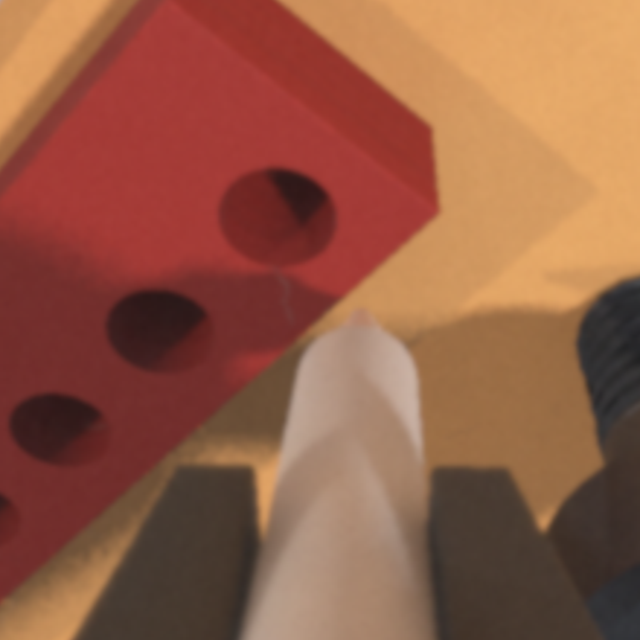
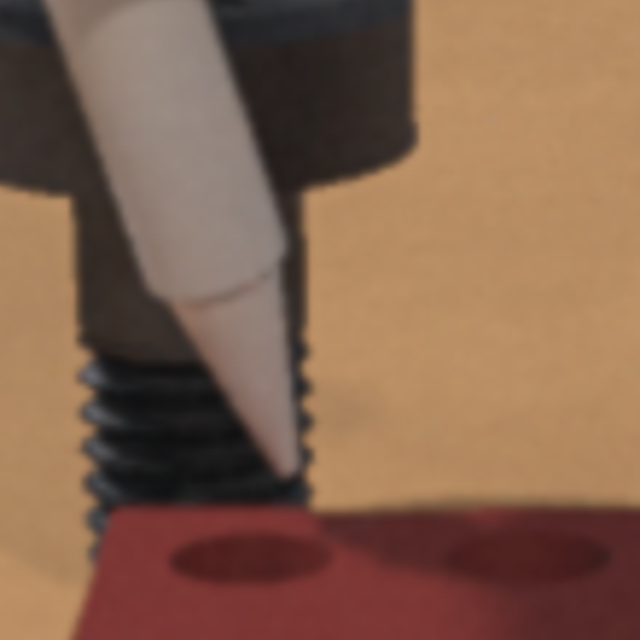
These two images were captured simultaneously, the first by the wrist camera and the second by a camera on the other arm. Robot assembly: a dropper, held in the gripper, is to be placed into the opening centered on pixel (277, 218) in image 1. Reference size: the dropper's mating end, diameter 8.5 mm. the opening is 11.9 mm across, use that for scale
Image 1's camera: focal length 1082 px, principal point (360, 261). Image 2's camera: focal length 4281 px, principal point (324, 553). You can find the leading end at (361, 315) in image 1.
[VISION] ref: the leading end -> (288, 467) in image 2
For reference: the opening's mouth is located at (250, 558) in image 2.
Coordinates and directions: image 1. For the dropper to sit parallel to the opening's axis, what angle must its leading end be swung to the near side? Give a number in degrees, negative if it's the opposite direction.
+20
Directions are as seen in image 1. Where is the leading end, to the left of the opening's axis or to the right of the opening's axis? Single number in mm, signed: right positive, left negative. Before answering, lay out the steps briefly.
Leading end at (361, 315), opening at (277, 218)
Gap along the axis ≈ 2.7 mm
Pushed straight in, it lands at (361, 299)
Its miss has a component of 89.2 px right
Scale that way ≈ 9.81 px/mm
Offset = 89.2 / 9.81 = 9.1 mm
=> +9.1
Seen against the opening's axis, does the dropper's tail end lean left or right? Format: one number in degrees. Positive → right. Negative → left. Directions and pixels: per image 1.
-2
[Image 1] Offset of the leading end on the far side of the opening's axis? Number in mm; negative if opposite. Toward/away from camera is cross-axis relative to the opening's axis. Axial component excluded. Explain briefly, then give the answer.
Image 1: leading end at (361, 315), opening at (277, 218)
Image 2: leading end at (288, 467), opening at (250, 558)
Let g be the gap along the axis, d the offset away from image 1's camera, and s the offset to the right in image 1
s ≈ 9.1 mm
In image 1 it looks 8.7 mm out along the axis: 0.56 g + 0.83 d - 0.06 s = 8.7
In image 2 it looks 6.6 mm out along the axis: 0.95 g + 0.17 d + 0.27 s = 6.6
Solving: g = 2.7 mm, d = 9.3 mm
=> +9.3
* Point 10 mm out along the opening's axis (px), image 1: (270, 278)
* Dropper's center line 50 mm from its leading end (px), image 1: (343, 590)
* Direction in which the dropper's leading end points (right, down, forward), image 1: [0.02, -0.27, 0.96]
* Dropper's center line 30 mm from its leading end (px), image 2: (166, 117)
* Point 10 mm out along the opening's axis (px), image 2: (246, 424)
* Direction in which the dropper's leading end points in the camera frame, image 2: [0.28, 0.81, 0.51]
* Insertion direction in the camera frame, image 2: [0.03, 0.95, 0.32]
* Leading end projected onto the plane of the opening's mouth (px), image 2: (289, 502)
